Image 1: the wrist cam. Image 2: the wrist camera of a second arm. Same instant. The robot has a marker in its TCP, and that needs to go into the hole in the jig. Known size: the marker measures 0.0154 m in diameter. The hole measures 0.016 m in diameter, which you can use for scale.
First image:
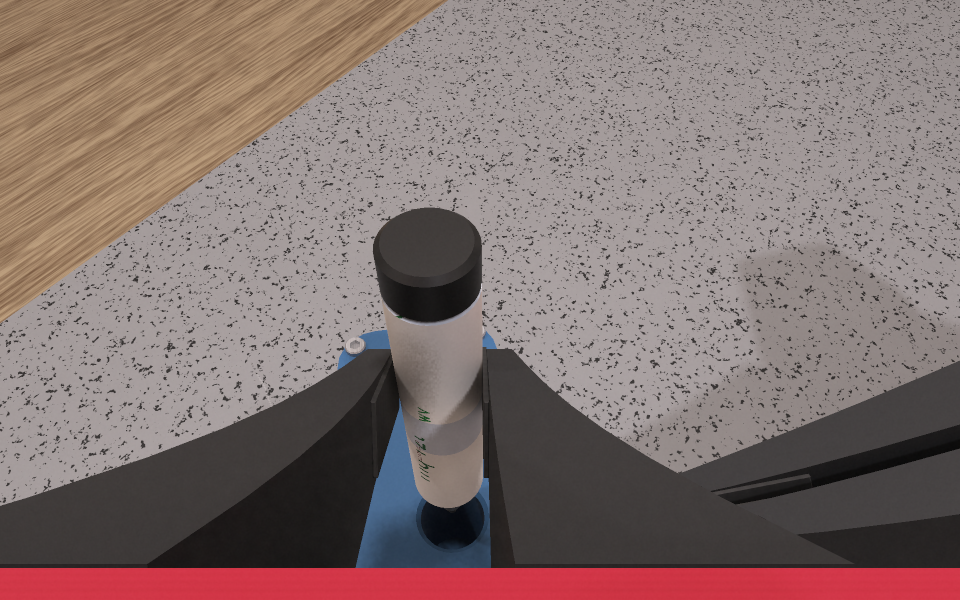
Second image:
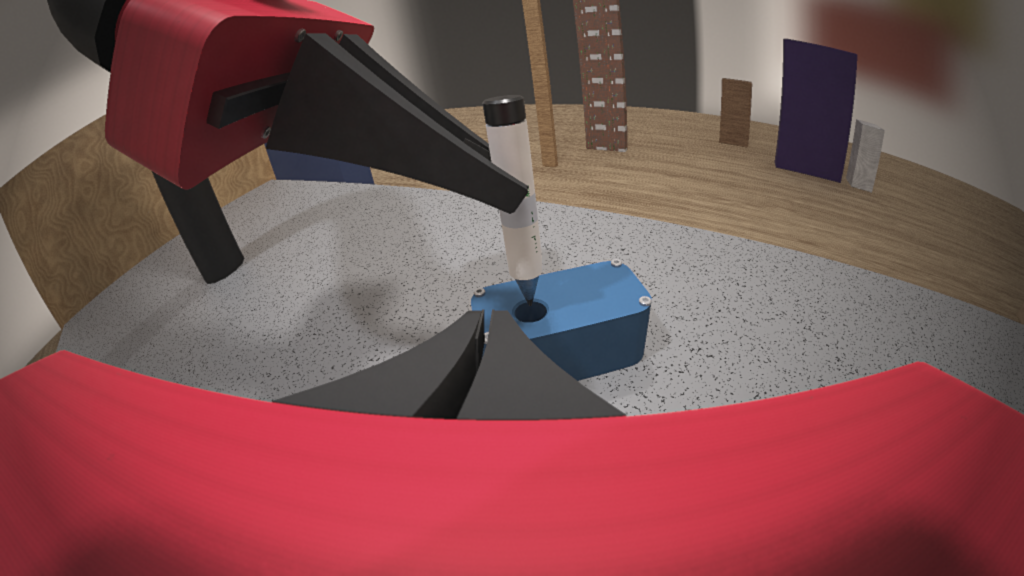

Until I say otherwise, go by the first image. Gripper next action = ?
It's lined up and straight, so push it straight in.
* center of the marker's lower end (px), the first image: (452,510)
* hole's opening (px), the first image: (452,516)
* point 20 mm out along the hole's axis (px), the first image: (450,482)
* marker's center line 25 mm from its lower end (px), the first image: (447,465)
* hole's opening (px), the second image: (530,310)
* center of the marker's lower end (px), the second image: (530,305)
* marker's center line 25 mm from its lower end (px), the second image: (524,261)
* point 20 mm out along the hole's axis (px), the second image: (526,276)
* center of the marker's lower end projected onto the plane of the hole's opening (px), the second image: (531,310)
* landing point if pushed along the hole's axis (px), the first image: (452,514)
